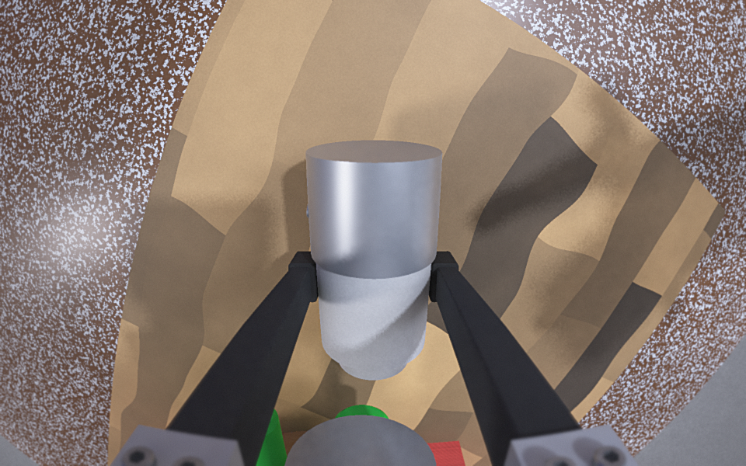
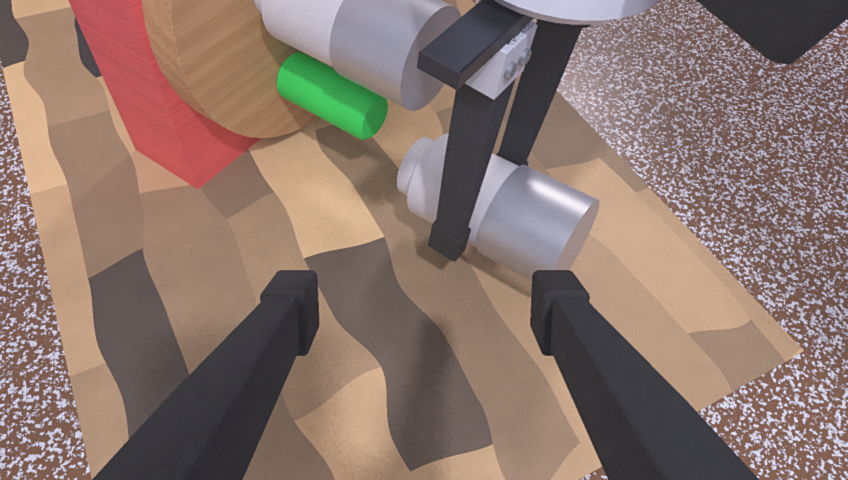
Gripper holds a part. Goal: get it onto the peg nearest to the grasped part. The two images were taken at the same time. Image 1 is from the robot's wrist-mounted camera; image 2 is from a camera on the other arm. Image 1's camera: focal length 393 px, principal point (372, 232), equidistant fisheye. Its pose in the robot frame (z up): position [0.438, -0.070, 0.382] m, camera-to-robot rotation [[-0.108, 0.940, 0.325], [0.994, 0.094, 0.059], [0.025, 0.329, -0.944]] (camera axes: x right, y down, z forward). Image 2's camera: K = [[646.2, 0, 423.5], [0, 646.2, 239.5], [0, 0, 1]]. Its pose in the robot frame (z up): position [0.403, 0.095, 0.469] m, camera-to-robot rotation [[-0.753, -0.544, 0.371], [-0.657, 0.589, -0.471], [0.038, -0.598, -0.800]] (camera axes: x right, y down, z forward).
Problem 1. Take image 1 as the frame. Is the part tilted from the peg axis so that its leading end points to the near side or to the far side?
far side

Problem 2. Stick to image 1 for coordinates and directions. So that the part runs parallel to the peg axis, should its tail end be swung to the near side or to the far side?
far side

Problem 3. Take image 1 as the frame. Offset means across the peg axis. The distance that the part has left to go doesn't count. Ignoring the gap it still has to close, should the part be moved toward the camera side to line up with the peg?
Yes

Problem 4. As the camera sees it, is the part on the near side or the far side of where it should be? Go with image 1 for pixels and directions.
the far side

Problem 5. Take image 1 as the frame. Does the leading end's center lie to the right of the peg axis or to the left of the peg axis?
right

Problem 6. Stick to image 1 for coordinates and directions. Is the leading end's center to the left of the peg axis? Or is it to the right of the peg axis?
right
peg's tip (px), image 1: (361, 420)
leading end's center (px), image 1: (373, 357)
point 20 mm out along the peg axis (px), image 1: (360, 384)
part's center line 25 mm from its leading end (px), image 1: (373, 303)
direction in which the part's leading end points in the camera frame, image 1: [0.00, 0.93, 0.37]
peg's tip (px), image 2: (375, 118)
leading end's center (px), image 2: (414, 164)
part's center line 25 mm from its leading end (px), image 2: (461, 188)
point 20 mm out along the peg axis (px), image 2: (411, 137)
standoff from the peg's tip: 25.4 mm
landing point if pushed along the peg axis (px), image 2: (369, 140)
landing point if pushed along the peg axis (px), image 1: (373, 403)

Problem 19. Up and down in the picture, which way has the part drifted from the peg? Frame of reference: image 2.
Down
